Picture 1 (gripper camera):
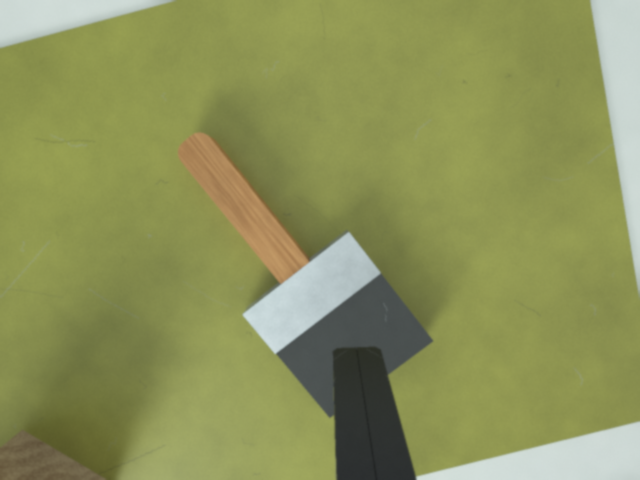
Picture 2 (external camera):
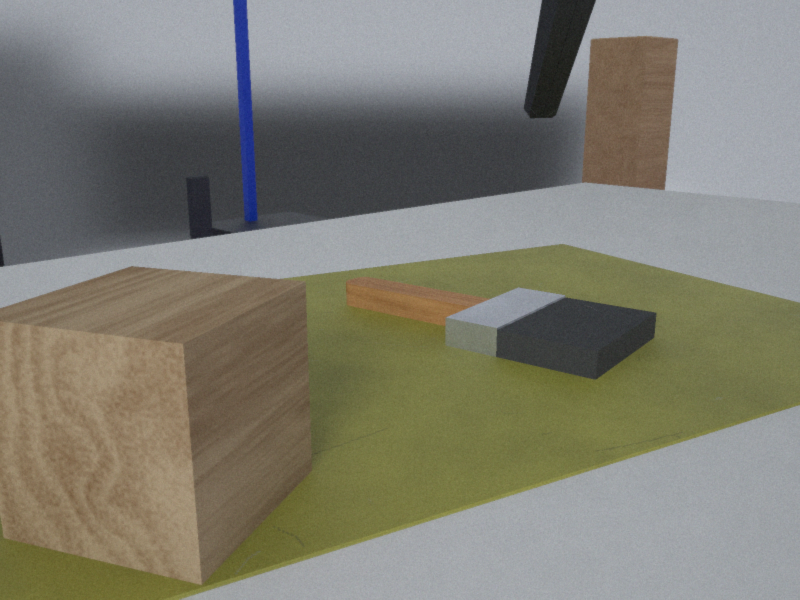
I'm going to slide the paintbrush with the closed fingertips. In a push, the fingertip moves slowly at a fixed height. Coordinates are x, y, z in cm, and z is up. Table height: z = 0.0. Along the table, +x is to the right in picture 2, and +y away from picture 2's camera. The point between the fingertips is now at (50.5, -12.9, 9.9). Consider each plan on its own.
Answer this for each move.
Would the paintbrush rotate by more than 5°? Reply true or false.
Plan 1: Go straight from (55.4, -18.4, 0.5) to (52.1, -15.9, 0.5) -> false
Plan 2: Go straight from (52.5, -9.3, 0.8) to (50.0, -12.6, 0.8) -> false
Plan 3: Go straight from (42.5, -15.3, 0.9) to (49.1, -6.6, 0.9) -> true
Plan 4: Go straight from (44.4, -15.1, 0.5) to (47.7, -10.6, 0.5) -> true
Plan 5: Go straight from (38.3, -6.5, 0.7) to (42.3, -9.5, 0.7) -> false
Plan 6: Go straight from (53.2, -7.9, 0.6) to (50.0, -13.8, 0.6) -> true
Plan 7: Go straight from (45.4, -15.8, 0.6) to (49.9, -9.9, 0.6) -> true
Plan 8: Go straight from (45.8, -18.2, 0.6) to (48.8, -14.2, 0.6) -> false
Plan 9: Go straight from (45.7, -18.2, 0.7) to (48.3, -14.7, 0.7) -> false
